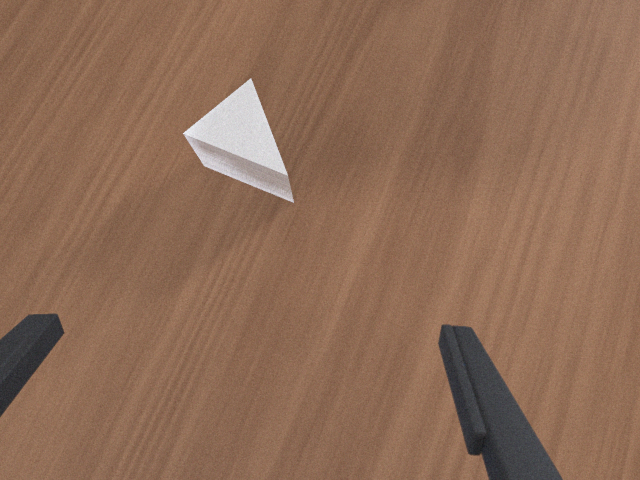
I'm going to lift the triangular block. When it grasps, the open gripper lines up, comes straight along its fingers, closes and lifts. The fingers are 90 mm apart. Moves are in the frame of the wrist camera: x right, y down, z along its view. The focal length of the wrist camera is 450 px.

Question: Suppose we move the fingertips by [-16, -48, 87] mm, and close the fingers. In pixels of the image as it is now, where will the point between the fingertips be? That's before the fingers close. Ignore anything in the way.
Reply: [242, 178]

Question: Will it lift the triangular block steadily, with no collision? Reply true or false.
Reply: true

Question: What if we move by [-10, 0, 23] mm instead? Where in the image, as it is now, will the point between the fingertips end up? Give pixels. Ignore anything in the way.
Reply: [225, 312]

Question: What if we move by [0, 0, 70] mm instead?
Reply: [277, 293]

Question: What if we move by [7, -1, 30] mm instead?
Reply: [286, 304]

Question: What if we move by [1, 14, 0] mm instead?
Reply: [252, 387]

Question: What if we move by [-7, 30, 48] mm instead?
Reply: [251, 388]
